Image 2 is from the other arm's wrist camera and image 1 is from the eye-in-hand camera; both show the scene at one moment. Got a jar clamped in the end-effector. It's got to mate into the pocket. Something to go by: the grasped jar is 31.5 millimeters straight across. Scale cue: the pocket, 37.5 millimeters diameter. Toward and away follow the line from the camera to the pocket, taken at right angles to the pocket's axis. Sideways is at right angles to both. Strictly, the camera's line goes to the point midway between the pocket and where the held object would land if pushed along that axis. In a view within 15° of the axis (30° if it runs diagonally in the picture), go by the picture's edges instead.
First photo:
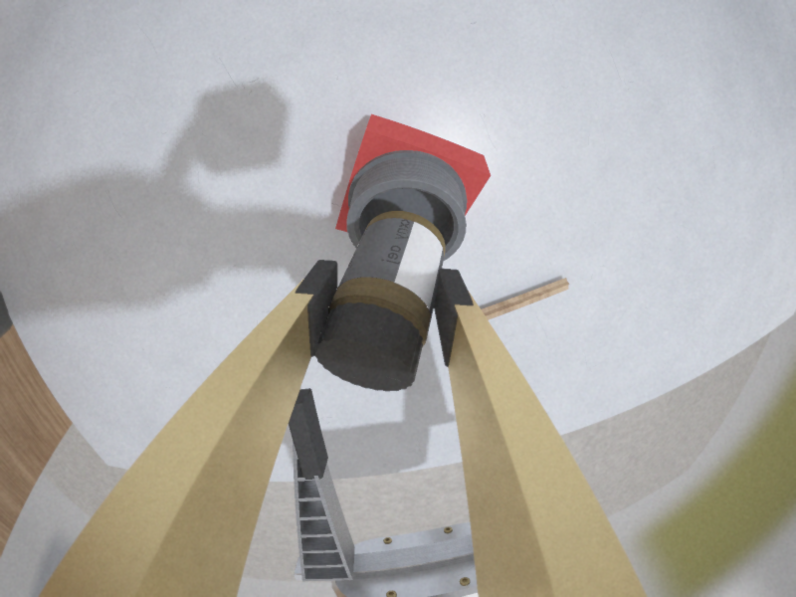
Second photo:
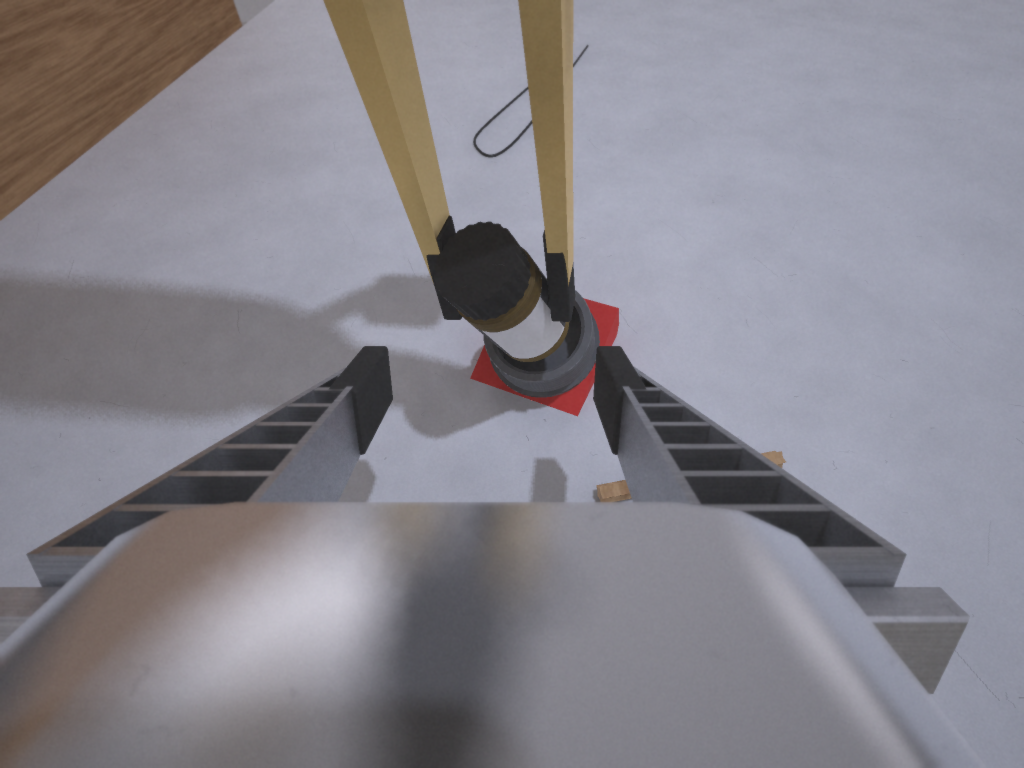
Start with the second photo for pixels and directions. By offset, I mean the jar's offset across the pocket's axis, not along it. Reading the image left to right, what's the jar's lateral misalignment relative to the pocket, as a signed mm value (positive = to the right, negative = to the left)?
-1 mm
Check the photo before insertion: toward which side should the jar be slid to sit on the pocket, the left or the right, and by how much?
The right, 1 mm
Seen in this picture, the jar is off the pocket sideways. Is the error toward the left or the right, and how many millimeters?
Toward the left, 1 mm
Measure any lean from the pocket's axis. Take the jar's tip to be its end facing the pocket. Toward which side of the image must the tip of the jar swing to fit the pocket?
Left
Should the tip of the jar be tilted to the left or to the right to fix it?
The tip should be tilted to the left.
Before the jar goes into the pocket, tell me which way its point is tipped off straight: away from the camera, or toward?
Toward
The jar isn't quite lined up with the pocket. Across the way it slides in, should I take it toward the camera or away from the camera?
away
